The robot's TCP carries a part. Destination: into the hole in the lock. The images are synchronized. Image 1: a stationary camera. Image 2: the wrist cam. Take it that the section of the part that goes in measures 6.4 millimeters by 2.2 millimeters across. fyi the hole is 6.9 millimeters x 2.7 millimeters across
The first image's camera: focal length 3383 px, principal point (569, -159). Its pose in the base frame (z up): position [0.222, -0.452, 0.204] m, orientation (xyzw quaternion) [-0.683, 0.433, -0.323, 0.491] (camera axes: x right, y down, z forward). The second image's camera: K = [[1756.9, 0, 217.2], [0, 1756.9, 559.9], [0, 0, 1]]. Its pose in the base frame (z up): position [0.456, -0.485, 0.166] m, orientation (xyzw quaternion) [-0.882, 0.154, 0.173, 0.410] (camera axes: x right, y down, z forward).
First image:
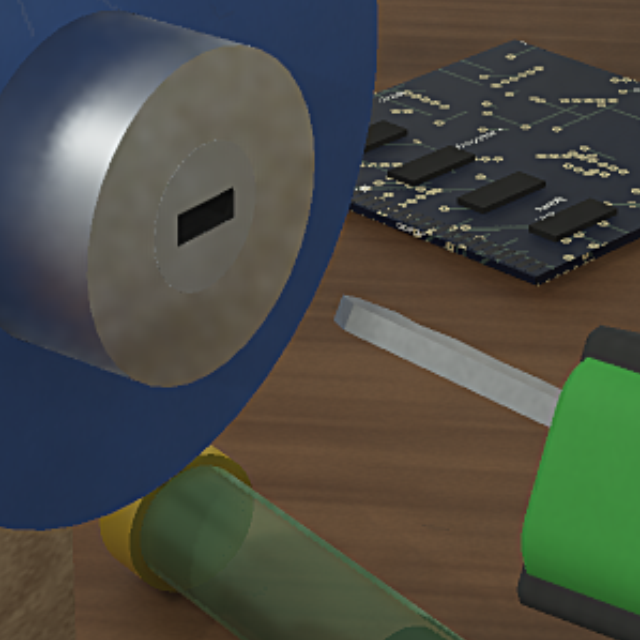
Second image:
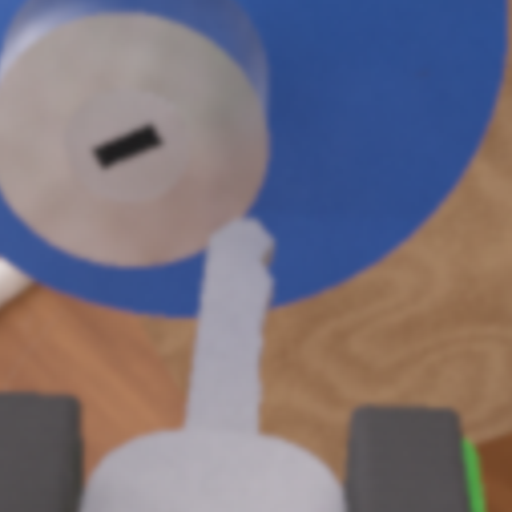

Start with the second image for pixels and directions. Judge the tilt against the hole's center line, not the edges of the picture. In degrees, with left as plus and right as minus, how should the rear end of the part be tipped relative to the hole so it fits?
-3°

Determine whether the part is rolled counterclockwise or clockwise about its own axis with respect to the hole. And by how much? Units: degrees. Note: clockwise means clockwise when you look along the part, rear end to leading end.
27° clockwise

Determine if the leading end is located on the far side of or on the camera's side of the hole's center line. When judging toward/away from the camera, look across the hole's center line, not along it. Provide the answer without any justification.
Far side

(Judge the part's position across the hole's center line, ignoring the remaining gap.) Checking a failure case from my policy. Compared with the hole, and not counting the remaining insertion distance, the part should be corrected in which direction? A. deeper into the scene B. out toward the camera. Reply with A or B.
B

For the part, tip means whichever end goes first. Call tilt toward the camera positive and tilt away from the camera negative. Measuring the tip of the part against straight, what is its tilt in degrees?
+5°
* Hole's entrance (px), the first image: (205, 216)
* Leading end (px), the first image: (345, 308)
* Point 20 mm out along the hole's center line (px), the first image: (407, 281)
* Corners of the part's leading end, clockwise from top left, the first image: (342, 294), (356, 297), (347, 323), (333, 320)
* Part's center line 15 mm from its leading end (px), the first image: (485, 374)
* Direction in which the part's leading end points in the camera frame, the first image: [-0.77, -0.26, 0.58]
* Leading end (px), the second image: (245, 229)
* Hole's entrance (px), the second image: (127, 146)
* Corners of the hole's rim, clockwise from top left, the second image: (89, 148), (152, 121), (164, 144), (102, 170)
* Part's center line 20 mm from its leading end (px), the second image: (230, 366)
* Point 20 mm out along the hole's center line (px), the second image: (114, 258)
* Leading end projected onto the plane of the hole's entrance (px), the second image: (246, 189)
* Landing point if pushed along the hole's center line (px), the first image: (274, 285)

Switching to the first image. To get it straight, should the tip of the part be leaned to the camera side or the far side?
Lean it 3° to the camera side.

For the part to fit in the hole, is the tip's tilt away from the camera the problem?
Yes
